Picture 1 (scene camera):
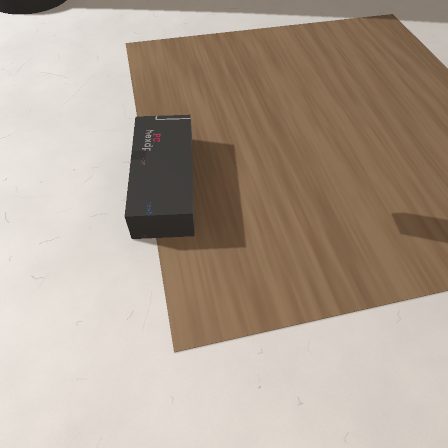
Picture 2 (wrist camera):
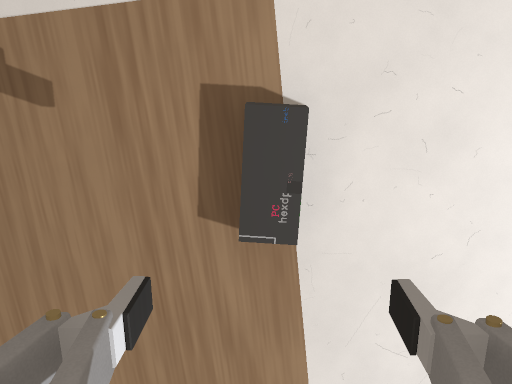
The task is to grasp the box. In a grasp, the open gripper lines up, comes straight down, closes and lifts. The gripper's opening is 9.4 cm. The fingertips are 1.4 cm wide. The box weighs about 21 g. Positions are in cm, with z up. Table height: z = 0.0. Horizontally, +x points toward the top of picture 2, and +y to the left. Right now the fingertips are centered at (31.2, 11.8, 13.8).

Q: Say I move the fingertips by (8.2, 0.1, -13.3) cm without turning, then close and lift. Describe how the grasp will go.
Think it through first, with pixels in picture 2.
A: Open fingertips: (197, 76) and (342, 76)
Their height above the table: 0.5 cm
Way in: clear.
Between the pads: nothing. They close 0.9 cm to the side of it.
Answer: The fingers miss it, and close on air.
